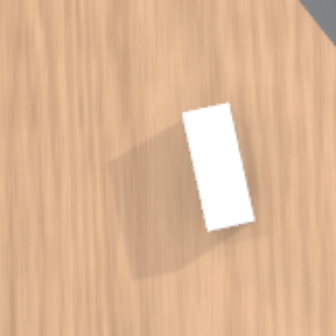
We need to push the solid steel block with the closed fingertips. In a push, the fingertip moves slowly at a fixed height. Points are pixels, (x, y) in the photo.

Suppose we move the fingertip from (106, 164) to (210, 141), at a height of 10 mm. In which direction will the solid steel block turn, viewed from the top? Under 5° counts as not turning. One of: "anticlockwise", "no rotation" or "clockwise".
clockwise
